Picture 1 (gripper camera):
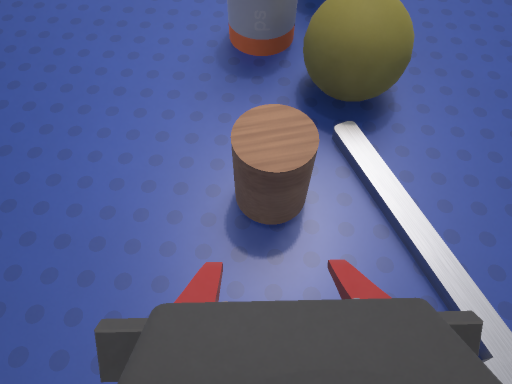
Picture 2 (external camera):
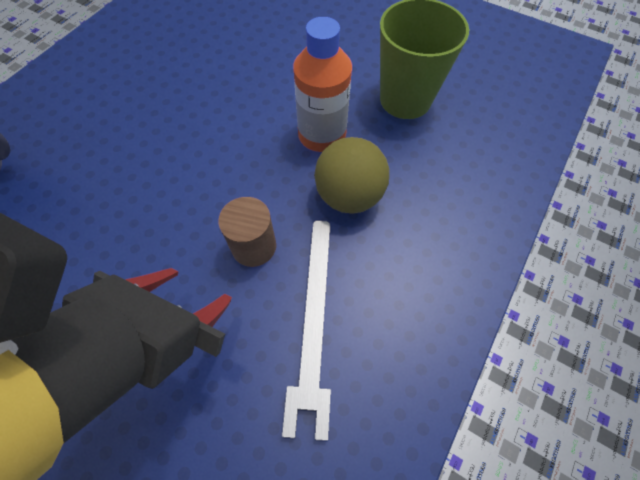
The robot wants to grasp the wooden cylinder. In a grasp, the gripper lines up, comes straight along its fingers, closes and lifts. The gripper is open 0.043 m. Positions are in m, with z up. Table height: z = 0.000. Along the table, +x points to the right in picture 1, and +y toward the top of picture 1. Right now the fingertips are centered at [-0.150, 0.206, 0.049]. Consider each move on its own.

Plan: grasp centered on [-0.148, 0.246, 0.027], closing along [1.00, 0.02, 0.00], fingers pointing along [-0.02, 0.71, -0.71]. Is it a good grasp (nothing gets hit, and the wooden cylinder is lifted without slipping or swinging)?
No

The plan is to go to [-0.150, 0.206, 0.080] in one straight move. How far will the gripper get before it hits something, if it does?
All the way

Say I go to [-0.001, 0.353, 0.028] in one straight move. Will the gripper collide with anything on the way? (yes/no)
no

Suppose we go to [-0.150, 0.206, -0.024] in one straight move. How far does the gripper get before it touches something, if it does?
About 0.048 m
